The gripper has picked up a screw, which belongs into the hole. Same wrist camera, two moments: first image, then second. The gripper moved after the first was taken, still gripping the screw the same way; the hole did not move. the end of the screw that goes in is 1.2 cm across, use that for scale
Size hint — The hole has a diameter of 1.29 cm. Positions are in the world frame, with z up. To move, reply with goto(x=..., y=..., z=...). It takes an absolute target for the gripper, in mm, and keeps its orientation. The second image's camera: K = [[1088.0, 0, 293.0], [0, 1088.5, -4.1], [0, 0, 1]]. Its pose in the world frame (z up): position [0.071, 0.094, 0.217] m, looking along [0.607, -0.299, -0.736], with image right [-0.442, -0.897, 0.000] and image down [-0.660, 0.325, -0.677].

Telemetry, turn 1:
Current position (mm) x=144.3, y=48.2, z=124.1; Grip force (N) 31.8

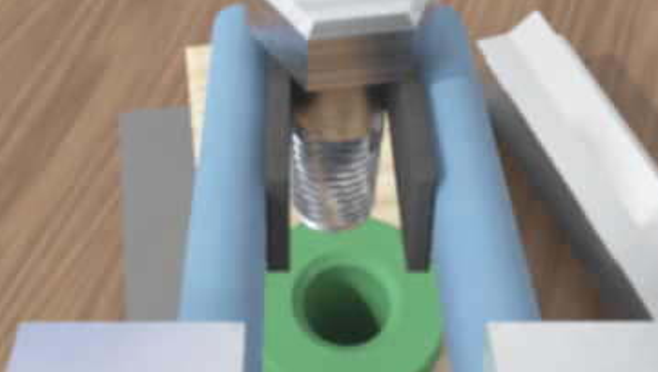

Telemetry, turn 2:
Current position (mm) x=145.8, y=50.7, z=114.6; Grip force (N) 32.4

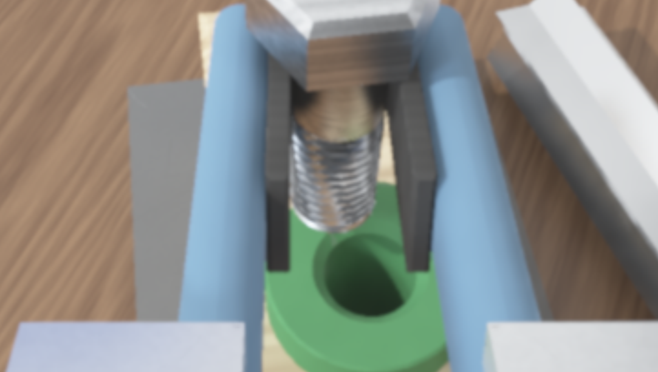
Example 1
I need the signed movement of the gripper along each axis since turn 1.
x=1.5, y=2.5, z=-9.5
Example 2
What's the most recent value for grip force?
32.4 N
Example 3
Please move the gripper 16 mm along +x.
goto(x=161.8, y=50.7, z=114.6)
